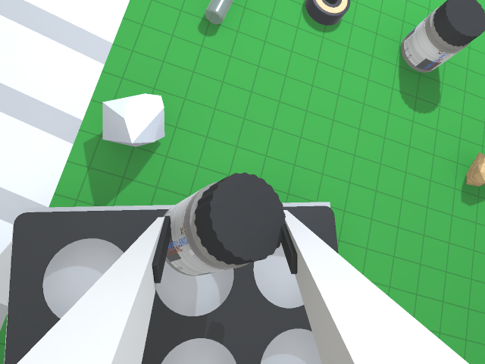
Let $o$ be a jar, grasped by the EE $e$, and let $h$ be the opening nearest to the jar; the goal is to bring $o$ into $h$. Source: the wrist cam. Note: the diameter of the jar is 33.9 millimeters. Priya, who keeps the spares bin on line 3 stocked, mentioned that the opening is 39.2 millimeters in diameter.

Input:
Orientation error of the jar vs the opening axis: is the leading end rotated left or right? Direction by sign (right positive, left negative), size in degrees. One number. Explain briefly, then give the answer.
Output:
Leading end at [191, 238]
30 mm back along its center line: [223, 225]
If it were straight, that would be at [199, 232]
The difference has a component of 25.2 px right
At about 2.55 px/mm, that's 25.2 / 2.55 = 9.9 mm
Its rear end leans asin(9.9 / 30) = 19° that way, so its leading end points left
Answer: -19
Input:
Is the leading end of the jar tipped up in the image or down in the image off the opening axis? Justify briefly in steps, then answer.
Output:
Leading end at [191, 238]
30 mm back along its center line: [223, 225]
If it were straight, that would be at [199, 232]
The difference has a component of 7.6 px up in the image
At about 2.58 px/mm, that's 7.6 / 2.58 = 2.9 mm
Its rear end leans asin(2.9 / 30) = 6° that way, so its leading end points down in the image
Answer: Down
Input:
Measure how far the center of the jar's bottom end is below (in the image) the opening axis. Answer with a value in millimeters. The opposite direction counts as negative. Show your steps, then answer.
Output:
Leading end at [191, 238], opening at [195, 274]
Gap along the axis ≈ 14.7 mm
Pushed straight in, it lands at [188, 240]
Its miss has a component of 33.8 px up in the image
Scale that way ≈ 2.08 px/mm
Offset = 33.8 / 2.08 = 16.2 mm
Answer: -16.2
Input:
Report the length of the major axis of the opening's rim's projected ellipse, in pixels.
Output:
83 px
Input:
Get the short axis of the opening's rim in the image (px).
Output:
80 px
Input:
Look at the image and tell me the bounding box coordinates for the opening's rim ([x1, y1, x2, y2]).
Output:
[154, 234, 234, 316]
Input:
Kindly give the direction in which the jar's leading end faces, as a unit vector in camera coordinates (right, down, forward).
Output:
[-0.53, 0.28, 0.80]
